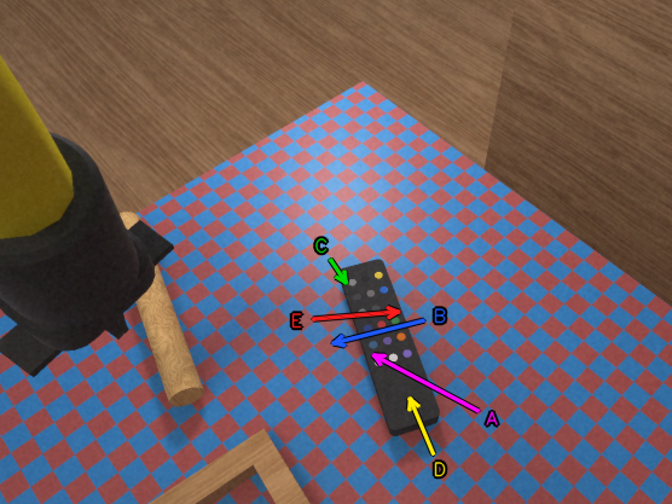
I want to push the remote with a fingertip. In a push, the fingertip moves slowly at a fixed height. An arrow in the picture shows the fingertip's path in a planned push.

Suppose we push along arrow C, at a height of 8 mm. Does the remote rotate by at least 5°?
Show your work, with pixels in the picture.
The push goes from (330, 259) to (345, 282).
In the picture, it goes mostly down.
The center of mass is at (386, 341).
The push's line passes through the center of mass.
Pushing down, through the center of mass, slides it with almost no turn.
Answer: No
